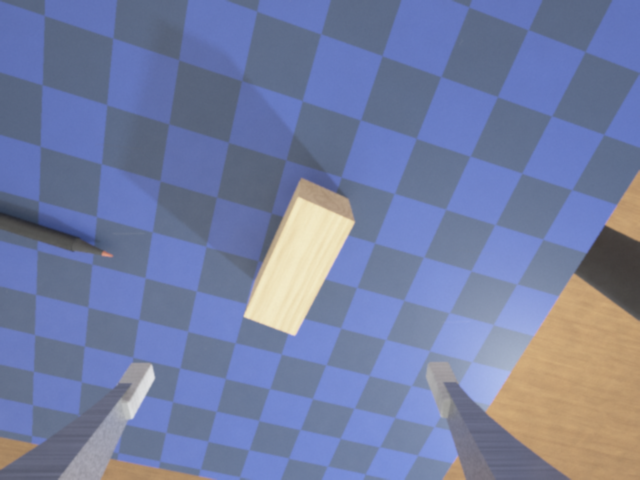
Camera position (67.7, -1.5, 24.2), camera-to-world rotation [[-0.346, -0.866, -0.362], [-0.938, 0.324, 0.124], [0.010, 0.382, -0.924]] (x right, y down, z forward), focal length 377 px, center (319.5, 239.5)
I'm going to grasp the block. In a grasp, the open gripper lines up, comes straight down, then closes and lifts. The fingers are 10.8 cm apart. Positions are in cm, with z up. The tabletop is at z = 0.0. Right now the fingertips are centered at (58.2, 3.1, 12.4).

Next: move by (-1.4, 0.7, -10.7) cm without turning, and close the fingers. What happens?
It's held firmly, and lifts cleanly.

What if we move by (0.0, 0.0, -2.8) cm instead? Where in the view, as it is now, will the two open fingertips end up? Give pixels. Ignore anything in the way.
(177, 328) and (410, 327)

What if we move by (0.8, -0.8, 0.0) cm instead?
(161, 349) and (441, 348)

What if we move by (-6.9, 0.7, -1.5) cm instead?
(224, 454) and (439, 453)
